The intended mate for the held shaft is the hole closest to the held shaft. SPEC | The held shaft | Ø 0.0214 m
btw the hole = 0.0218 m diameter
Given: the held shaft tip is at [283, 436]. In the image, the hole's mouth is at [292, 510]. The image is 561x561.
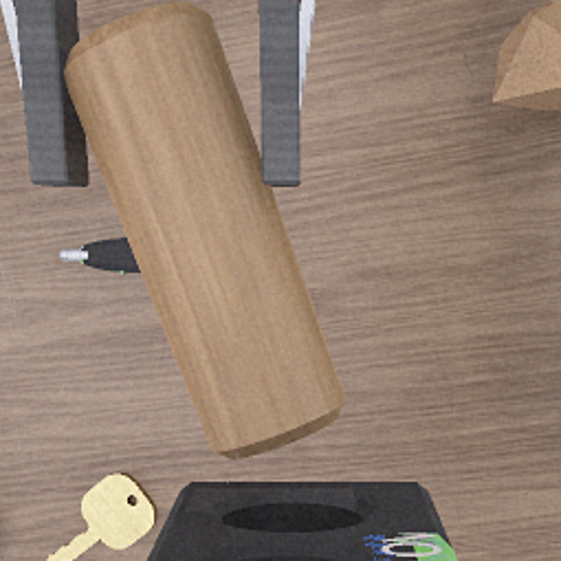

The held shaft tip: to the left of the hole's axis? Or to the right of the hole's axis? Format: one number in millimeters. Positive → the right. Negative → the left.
-1.3
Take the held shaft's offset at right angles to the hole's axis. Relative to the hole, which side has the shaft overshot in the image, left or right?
Left
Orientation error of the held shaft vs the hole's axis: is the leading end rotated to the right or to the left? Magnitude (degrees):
20.2 degrees right
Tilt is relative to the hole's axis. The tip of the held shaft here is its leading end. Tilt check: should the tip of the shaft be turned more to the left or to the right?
left
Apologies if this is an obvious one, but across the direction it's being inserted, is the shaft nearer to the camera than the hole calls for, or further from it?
further
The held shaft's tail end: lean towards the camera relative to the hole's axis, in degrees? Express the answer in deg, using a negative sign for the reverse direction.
-2.2
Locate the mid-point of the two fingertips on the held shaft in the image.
[171, 185]
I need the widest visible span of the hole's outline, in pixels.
144
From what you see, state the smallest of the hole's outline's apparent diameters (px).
37
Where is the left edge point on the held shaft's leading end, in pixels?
[229, 457]
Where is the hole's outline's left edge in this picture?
[220, 510]
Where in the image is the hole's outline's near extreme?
[292, 529]
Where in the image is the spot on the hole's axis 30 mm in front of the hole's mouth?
[290, 302]
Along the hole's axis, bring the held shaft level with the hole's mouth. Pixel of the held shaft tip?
[284, 504]
